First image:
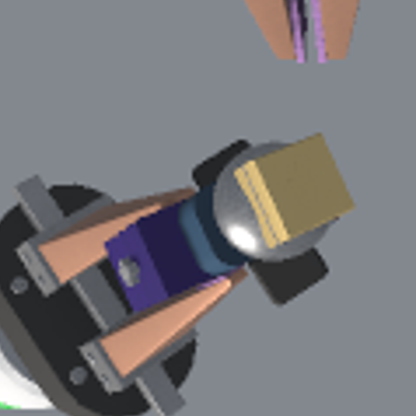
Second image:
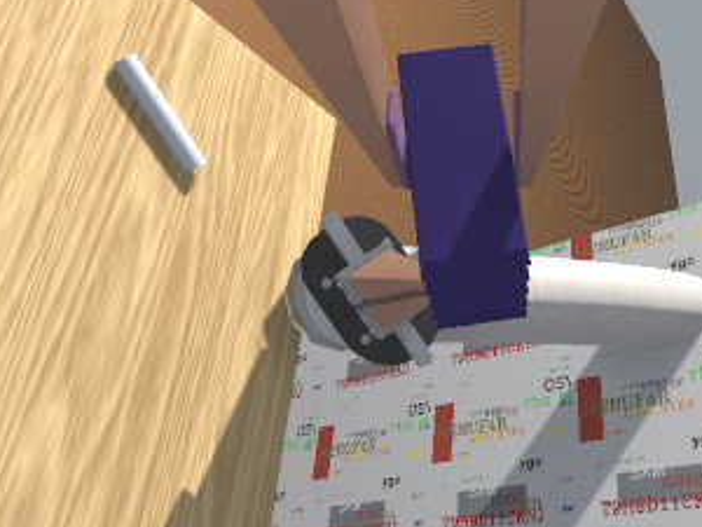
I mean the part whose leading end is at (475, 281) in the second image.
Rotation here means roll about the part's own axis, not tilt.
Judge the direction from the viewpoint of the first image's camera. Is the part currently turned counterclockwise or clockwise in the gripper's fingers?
clockwise
